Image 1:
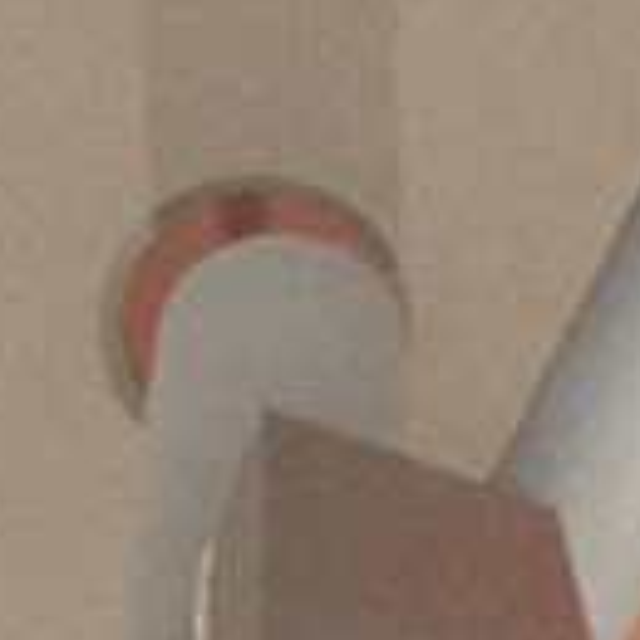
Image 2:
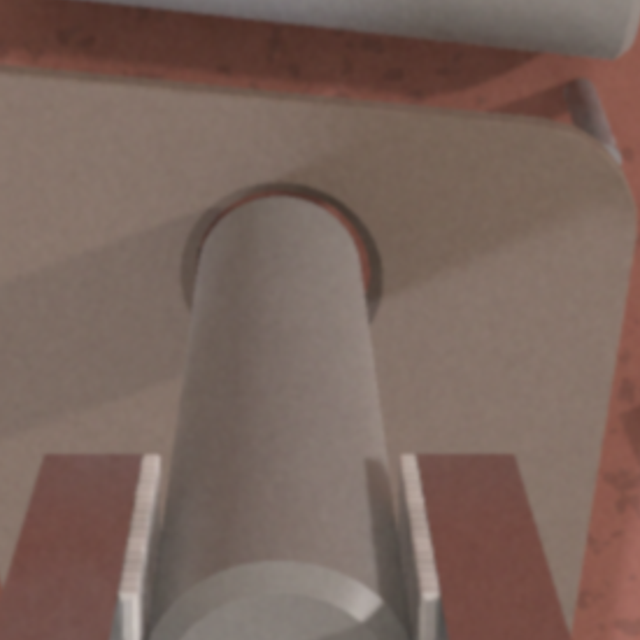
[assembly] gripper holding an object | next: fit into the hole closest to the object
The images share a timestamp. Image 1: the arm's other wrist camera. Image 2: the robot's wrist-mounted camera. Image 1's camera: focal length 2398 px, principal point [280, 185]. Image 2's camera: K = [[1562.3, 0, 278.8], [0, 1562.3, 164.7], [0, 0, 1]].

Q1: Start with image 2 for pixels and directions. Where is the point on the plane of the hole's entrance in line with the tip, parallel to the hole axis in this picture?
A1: [280, 261]
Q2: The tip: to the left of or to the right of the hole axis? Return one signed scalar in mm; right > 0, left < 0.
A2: -0.5
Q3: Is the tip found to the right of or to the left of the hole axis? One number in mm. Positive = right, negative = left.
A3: -0.5
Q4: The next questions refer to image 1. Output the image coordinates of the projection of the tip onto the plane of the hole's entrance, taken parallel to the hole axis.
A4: [280, 336]
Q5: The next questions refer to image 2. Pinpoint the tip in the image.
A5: [279, 269]
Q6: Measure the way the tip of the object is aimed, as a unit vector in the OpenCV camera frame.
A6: [0.00, -0.29, 0.96]
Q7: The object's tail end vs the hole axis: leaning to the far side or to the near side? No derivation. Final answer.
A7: Near side
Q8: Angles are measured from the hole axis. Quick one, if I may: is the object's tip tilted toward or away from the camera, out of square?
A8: Away
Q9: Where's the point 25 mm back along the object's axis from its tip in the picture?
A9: [279, 340]
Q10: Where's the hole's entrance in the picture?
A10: [281, 278]
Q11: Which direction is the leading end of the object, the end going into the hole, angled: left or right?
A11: left
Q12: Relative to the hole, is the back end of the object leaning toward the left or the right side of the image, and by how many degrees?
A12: Toward the right side, 4 degrees
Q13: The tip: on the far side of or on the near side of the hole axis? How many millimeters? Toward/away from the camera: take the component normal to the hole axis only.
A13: 2.5 mm to the near side
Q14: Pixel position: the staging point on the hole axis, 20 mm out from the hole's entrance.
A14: [267, 338]
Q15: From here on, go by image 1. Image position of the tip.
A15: [280, 344]
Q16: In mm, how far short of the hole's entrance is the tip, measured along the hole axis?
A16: 2.8 mm
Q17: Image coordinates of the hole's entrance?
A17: [254, 327]
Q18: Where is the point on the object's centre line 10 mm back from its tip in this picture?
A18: [280, 384]
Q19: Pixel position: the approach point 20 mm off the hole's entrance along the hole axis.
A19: [251, 387]
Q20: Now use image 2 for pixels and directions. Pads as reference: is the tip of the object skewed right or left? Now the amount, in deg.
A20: 0 deg
